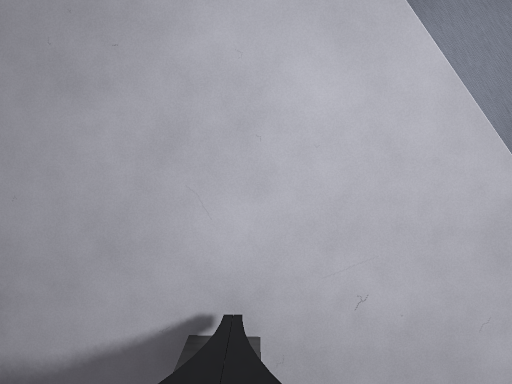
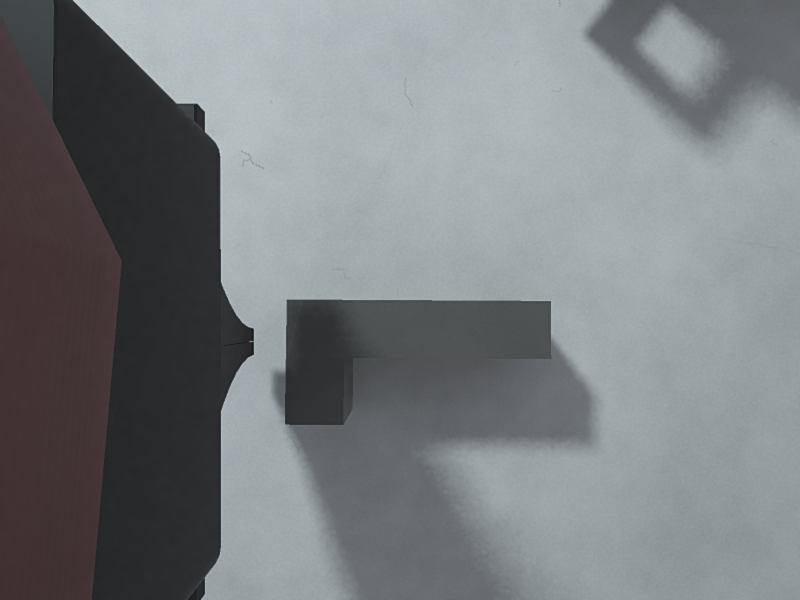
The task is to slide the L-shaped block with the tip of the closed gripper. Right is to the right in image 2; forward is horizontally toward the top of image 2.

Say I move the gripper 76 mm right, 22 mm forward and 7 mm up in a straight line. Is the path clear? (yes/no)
no
